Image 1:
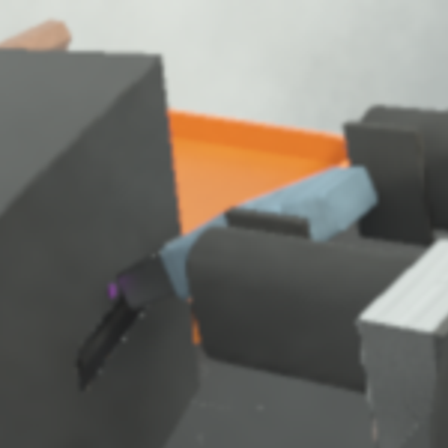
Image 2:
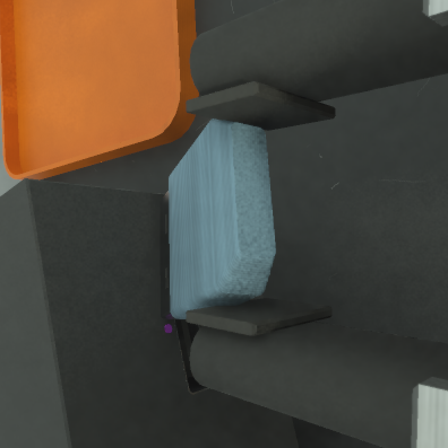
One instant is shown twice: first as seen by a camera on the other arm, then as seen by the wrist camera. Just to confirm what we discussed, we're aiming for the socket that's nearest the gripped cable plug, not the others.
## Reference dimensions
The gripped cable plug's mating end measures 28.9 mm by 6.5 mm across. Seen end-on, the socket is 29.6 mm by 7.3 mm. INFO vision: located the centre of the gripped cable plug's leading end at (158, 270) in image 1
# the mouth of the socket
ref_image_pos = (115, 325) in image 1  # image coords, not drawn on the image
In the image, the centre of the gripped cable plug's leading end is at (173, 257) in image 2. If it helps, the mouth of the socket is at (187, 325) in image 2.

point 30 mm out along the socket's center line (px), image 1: (292, 341)
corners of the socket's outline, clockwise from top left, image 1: (146, 262), (150, 299), (81, 395), (74, 355)
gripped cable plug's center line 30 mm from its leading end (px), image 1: (311, 212)
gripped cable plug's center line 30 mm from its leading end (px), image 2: (231, 206)
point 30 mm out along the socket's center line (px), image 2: (300, 298)
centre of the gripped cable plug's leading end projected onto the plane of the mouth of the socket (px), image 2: (168, 259)
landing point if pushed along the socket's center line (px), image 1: (149, 270)
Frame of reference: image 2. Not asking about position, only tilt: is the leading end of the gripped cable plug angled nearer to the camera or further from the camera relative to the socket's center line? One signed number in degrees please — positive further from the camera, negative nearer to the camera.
23
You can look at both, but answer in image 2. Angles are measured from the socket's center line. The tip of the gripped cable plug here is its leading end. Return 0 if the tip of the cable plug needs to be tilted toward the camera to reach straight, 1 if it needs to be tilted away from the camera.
0
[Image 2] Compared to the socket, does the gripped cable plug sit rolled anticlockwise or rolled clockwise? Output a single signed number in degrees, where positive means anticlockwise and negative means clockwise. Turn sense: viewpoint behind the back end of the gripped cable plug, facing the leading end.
-14
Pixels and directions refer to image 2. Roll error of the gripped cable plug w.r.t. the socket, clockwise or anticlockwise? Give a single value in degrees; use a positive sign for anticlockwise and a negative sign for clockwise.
-14
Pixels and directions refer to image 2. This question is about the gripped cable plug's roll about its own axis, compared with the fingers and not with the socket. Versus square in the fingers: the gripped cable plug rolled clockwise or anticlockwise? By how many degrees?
clockwise, 7°
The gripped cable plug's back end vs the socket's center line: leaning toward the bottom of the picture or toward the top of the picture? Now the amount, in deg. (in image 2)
up, 7°
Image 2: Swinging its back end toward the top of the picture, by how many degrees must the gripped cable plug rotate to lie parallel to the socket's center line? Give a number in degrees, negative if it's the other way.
-7
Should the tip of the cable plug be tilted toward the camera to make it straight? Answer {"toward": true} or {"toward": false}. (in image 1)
{"toward": true}
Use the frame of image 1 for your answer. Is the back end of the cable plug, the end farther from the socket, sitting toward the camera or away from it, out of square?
Toward the camera
